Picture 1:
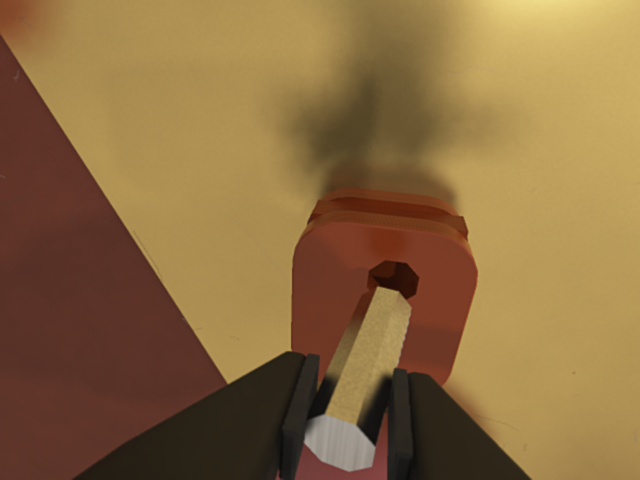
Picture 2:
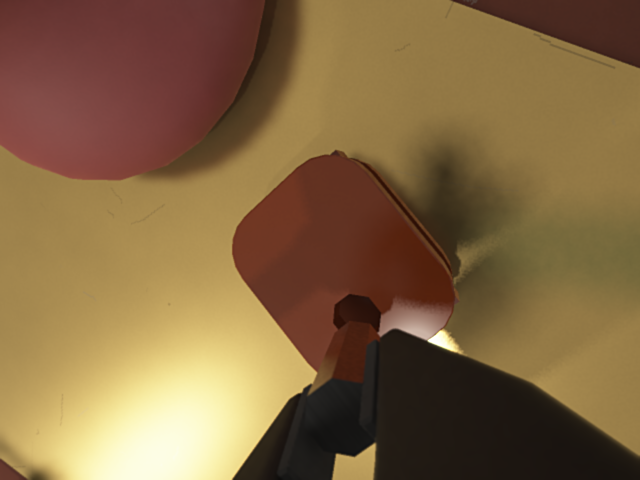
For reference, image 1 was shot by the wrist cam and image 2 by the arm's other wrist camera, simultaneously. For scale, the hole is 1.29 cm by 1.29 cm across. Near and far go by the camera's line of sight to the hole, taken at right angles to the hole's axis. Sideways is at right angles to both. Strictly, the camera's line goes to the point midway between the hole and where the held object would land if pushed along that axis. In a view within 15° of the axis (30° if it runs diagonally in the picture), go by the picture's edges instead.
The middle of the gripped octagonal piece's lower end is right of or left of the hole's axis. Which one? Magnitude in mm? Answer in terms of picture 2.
Right, 3.4 mm

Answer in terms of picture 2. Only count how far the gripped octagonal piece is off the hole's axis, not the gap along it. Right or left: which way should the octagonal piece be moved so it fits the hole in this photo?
left

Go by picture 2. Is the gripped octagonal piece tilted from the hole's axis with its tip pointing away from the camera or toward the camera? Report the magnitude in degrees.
Away, 9 deg

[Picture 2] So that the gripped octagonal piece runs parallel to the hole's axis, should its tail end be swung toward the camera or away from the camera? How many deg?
Away, 9 deg
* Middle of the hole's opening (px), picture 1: (392, 282)
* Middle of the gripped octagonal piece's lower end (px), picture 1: (384, 309)
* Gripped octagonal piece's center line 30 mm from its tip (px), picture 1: (346, 418)
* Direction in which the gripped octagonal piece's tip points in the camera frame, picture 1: [0.34, -0.44, 0.83]
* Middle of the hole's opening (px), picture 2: (356, 318)
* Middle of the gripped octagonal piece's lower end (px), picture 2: (357, 345)
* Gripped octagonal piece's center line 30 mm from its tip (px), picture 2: (345, 403)
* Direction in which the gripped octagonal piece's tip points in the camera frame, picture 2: [0.15, -0.04, 0.99]
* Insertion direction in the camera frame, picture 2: [0.28, -0.15, 0.95]
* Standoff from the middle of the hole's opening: 15.4 mm
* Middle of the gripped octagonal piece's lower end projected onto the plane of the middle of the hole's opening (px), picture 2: (368, 322)
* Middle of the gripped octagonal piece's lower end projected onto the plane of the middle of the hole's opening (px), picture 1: (386, 272)
